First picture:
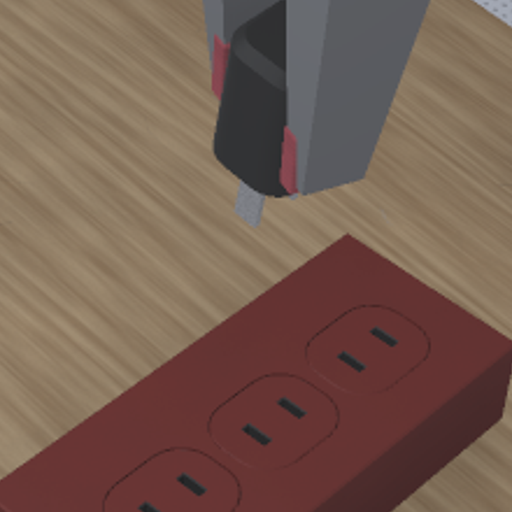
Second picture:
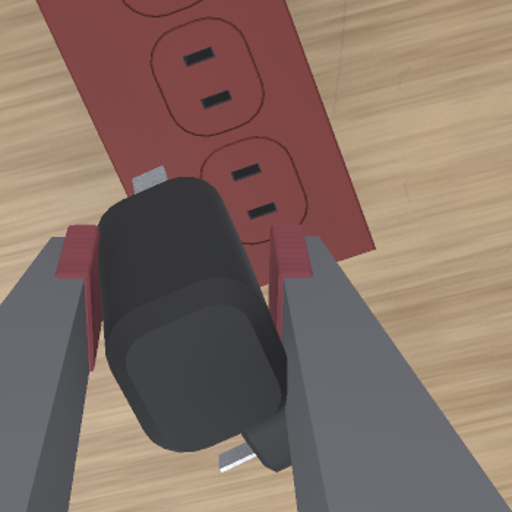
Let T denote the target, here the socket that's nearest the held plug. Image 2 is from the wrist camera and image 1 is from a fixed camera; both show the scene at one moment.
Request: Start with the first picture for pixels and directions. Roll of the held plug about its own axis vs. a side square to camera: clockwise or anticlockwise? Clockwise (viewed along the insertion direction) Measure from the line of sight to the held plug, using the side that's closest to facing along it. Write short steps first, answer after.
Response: Across its tip, its midline runs from (255, 197) to (275, 213)
Square to the camera, that would run from (251, 202) to (279, 208)
So it's rolled about 33° clockwise
Answer: clockwise
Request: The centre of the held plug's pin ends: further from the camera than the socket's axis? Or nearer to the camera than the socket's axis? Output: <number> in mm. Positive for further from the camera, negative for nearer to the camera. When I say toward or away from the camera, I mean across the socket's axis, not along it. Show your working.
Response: The first picture: tip at (265, 205), socket at (274, 420)
The second picture: tip at (161, 201), socket at (207, 78)
Let g be the gap along the axis, d the offset away from the first picture's camera, and s the offset to the right in the first picture
s ≈ -6.0 mm
In the first picture it looks 47.8 mm out along the axis: 0.68 g + 0.73 d + 0.01 s = 47.8
In the second picture it looks 23.2 mm out along the axis: 0.36 g - 0.5 d - 0.79 s = 23.2
Solving: g = 62.1 mm, d = 7.8 mm
Answer: 7.8
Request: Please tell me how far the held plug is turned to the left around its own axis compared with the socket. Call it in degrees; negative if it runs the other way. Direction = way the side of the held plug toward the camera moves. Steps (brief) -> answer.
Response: Across its tip, its midline runs from (255, 197) to (275, 213)
Matched to the socket, that would run from (255, 197) to (275, 214)
So it's rolled about 1° to the right
Answer: -1
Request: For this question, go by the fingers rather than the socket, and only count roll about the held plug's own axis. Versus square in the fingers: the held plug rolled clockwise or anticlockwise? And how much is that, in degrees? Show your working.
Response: Across its tip, its midline runs from (255, 197) to (275, 213)
Square in the fingers, that would run from (259, 195) to (271, 215)
So it's rolled about 22° anticlockwise
Answer: 22° anticlockwise
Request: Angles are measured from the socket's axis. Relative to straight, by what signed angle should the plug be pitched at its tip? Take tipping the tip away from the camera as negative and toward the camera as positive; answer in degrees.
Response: +7°
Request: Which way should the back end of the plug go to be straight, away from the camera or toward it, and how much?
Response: Away from the camera, 7 degrees.
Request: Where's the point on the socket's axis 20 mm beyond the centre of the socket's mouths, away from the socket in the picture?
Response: (279, 363)
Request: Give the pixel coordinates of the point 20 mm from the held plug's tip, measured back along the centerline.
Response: (279, 143)
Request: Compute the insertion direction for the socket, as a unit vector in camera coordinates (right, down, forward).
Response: [-0.09, 0.65, 0.75]
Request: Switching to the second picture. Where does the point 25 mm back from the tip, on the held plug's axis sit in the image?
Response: (178, 272)
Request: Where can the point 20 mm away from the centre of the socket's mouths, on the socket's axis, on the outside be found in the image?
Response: (209, 109)
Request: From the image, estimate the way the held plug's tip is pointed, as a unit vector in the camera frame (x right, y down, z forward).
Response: [-0.15, -0.31, 0.94]
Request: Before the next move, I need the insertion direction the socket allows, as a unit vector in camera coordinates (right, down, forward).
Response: [0.00, -0.34, 0.94]
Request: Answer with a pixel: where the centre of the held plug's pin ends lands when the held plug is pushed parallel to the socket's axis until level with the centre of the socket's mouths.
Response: (169, 83)
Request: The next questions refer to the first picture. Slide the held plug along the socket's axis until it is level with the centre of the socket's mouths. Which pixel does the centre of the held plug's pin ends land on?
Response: (251, 395)
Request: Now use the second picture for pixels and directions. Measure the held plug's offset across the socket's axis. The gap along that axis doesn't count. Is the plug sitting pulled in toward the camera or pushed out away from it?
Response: Pushed out away from the camera, 1.4 mm.
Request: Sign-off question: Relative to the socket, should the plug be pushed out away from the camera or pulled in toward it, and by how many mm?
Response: In toward the camera, 1.4 mm
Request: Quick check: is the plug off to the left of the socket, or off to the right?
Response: It's off to the left.
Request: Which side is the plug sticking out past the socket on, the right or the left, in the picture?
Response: left
